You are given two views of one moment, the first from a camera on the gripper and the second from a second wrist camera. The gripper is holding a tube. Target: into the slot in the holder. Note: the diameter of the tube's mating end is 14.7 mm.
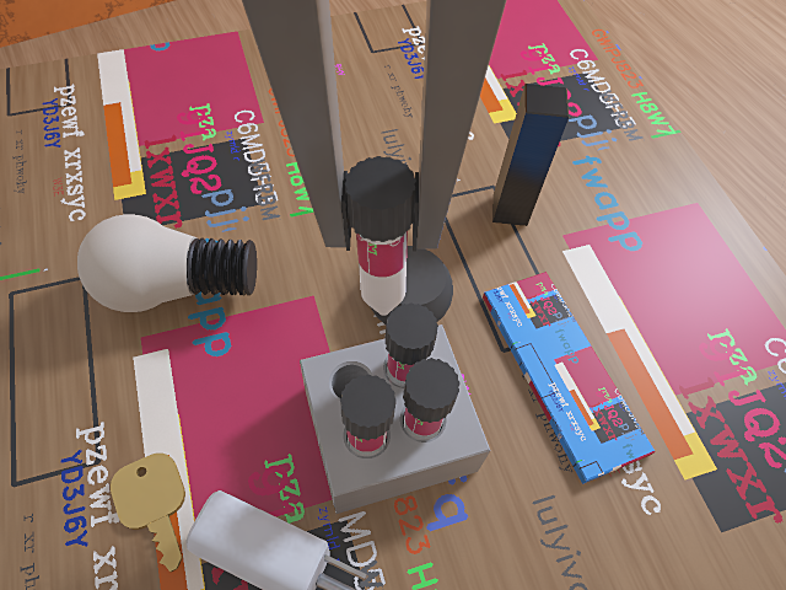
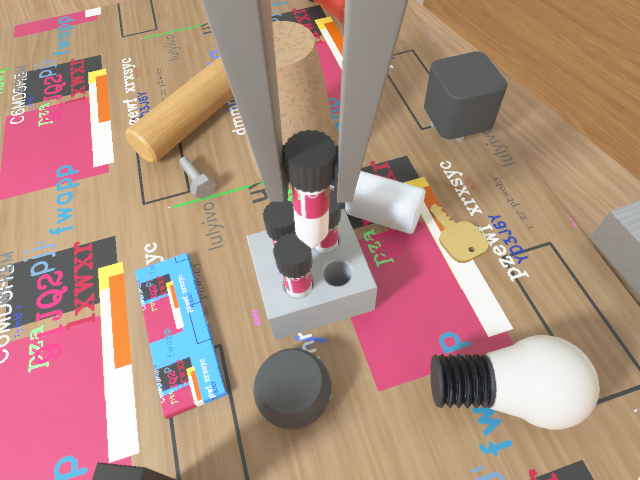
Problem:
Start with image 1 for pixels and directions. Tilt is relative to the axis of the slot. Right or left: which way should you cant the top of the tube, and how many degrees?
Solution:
Right, 3 degrees
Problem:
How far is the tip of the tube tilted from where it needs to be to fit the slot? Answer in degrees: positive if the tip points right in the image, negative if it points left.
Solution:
+3°
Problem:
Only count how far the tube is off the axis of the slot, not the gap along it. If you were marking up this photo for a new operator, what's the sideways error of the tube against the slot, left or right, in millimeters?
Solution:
Right, 11 mm
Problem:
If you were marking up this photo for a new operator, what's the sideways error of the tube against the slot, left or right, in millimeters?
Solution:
Right, 11 mm
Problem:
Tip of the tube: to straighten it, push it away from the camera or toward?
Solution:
Away
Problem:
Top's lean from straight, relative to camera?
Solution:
2° away from the camera.
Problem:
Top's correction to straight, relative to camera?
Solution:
2° toward the camera.
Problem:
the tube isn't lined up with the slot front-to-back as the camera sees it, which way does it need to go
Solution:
forward, toward the camera
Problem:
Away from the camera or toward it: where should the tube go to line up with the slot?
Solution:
Toward it
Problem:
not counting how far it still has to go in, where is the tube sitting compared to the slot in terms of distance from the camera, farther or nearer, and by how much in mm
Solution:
farther, 9 mm
